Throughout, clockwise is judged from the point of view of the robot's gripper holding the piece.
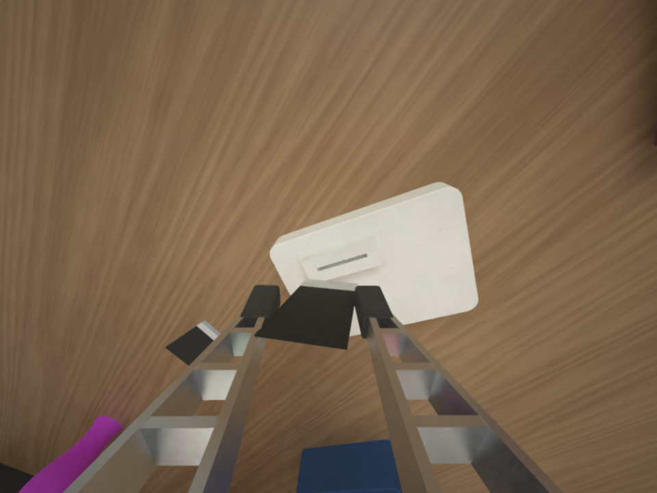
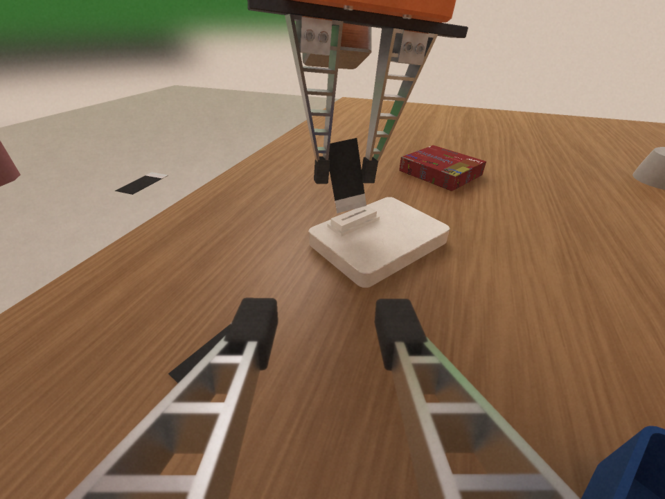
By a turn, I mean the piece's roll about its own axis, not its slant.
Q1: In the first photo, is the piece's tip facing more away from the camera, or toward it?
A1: Away
